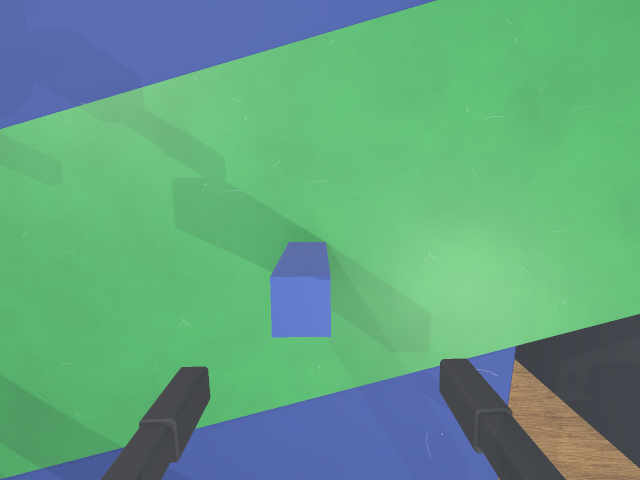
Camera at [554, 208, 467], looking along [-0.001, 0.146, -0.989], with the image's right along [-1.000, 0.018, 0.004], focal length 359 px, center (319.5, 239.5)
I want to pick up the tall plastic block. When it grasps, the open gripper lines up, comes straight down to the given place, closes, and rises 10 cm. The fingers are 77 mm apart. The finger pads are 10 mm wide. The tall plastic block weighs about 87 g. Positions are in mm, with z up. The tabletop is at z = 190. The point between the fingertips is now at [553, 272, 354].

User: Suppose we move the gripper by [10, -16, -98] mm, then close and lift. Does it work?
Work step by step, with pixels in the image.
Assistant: Open fingertips: [240, 270] and [369, 266]
Their height above the table: 67 mm
Way in: clear.
The fingers overlap it by 43 mm from their tips.
Width at the pads: 28 mm
Once gripped, the pads press on it head-on.
Weight: about 87 g
Center of mass: [305, 278], 10 mm horizontally from the middle of where it's gripped
The pads can hold that.
Answer: Yes.

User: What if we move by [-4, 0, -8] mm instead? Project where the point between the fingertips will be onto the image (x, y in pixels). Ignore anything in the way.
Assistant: [335, 367]

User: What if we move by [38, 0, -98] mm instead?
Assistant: [259, 294]

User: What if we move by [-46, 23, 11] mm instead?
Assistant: [472, 462]

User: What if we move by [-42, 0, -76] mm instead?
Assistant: [400, 304]
